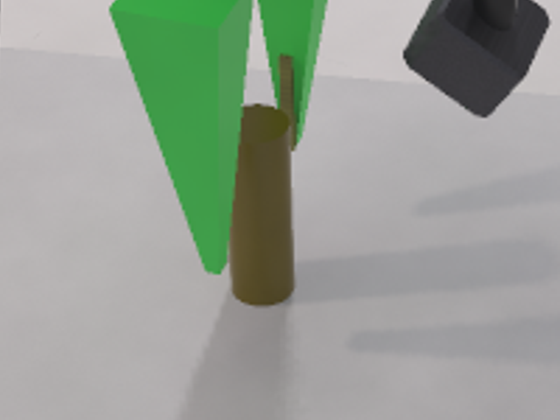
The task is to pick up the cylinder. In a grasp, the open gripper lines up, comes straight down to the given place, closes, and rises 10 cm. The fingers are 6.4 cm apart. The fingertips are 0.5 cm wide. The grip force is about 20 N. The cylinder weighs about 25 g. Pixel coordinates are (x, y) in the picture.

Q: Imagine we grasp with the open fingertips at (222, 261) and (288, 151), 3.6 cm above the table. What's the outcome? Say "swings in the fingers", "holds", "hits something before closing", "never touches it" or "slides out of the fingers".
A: holds
